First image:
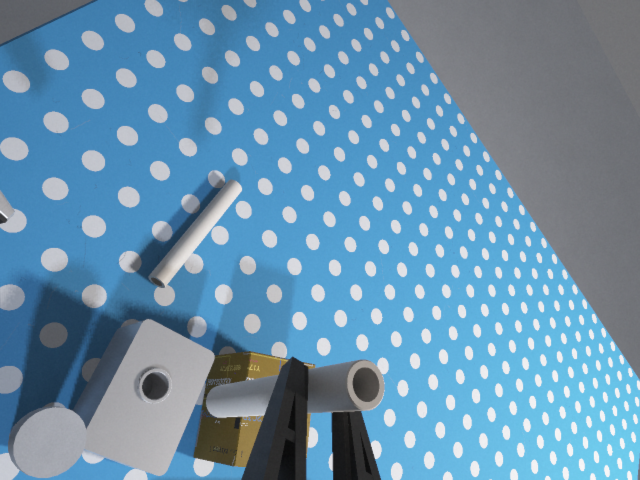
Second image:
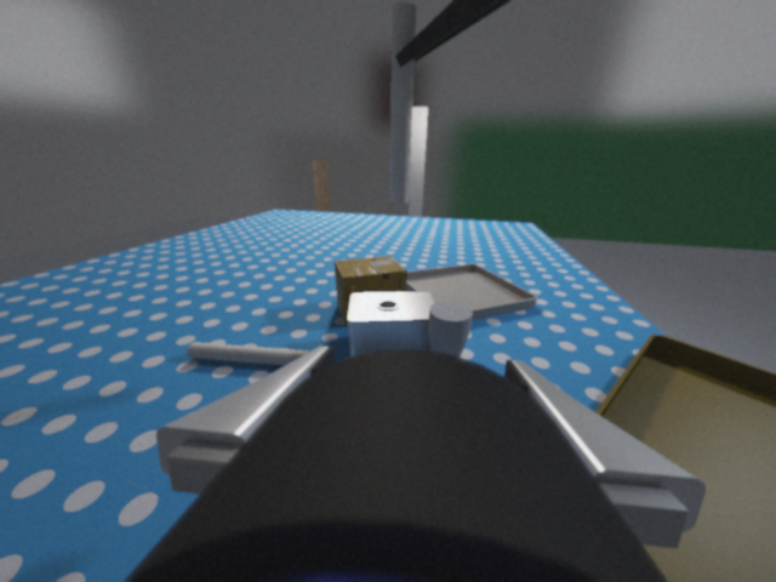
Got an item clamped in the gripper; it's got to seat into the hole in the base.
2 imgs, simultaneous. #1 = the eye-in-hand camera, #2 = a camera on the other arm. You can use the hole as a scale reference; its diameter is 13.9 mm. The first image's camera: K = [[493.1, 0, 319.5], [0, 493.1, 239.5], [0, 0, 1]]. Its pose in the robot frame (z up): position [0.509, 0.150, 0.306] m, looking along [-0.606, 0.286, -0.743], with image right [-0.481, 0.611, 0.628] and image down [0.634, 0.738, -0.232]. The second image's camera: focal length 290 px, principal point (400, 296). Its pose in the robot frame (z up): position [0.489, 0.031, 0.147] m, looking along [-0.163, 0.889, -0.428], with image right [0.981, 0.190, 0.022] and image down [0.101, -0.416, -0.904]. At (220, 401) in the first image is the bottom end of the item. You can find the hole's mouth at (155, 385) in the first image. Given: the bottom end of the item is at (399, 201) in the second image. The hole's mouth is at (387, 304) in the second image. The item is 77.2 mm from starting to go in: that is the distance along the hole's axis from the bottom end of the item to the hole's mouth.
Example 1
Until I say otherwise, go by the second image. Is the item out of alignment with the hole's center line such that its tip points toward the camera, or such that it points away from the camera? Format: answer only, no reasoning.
Away
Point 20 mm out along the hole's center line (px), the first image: (171, 385)
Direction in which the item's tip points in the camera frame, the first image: [-0.54, 0.30, 0.79]
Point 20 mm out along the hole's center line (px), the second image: (387, 280)
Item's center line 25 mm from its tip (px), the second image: (400, 160)
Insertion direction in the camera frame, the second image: [-0.02, 0.90, 0.43]
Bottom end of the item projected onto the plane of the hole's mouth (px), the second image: (397, 304)
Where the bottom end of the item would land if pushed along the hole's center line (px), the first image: (148, 399)
